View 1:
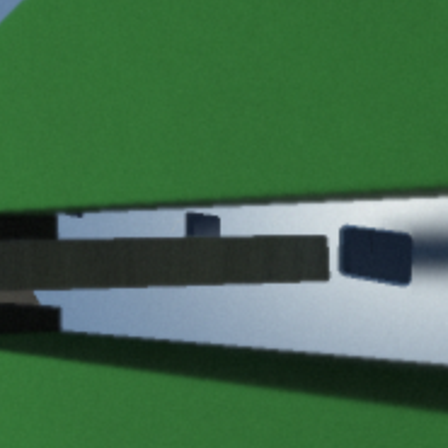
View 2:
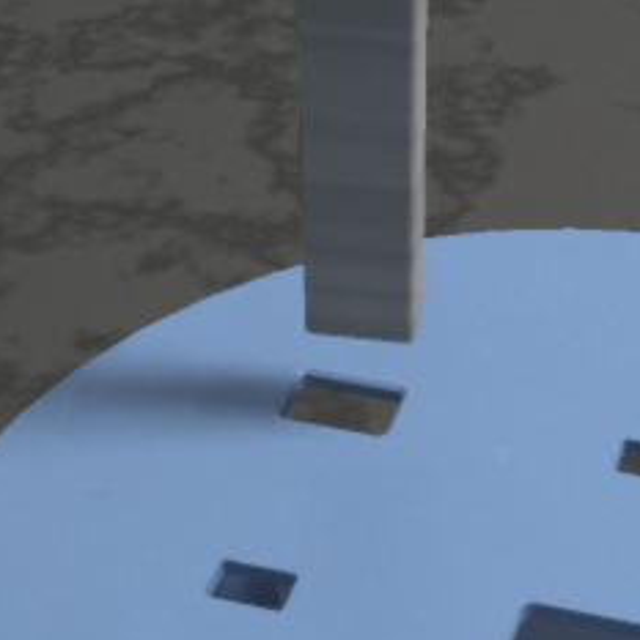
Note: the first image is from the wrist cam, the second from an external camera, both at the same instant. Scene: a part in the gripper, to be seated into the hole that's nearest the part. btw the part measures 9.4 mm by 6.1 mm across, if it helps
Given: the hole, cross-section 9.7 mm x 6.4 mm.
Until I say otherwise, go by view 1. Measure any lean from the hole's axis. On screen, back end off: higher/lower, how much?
Higher, 3°
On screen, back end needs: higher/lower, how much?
Lower, 3°
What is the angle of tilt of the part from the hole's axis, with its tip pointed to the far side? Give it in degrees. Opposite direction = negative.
-1
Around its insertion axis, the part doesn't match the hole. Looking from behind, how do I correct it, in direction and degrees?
Clockwise by 8°
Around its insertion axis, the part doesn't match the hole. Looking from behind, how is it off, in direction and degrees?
Counter-clockwise by 8°
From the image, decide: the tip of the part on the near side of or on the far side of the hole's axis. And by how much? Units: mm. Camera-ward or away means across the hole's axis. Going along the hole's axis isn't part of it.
Far side, 2.3 mm
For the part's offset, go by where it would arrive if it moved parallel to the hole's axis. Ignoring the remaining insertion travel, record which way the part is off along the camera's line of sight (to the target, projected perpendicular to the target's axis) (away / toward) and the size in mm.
Away, 2.3 mm
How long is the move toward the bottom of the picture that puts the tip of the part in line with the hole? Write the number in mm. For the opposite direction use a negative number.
+0.5
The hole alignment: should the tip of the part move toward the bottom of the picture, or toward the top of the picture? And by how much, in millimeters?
Down, 0.5 mm
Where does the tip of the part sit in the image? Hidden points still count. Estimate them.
(300,257)
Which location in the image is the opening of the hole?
(374,255)
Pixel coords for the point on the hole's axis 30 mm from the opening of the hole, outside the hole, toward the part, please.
(193,272)
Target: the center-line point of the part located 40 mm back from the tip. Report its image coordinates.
(40,264)
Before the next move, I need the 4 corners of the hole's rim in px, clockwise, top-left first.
(341,226), (410,235), (408,285), (339,273)
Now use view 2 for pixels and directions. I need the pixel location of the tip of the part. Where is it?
(364,318)
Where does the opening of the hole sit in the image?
(341,401)
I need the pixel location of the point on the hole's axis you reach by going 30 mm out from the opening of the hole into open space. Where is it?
(331,121)
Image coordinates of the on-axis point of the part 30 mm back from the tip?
(361,31)
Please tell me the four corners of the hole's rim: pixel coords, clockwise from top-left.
(301,369), (404,389), (383,434), (277,414)
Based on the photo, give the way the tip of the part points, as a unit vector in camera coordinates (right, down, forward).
[-0.03, 0.72, 0.69]
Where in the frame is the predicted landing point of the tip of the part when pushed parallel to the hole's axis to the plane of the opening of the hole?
(366,406)
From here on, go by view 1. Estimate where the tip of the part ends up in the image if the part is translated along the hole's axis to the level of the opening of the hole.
(357,252)
